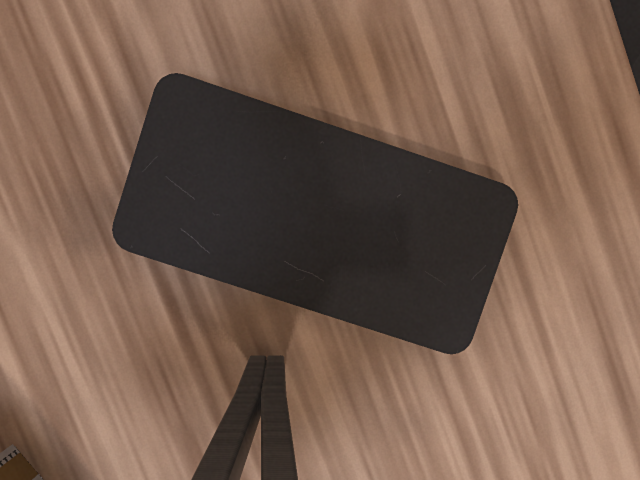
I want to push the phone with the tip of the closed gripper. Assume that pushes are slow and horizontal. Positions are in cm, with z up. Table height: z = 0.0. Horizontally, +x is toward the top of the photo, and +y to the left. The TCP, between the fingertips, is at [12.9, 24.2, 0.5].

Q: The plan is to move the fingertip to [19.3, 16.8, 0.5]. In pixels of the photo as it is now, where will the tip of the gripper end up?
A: [450, 211]

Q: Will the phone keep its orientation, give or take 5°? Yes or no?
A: No
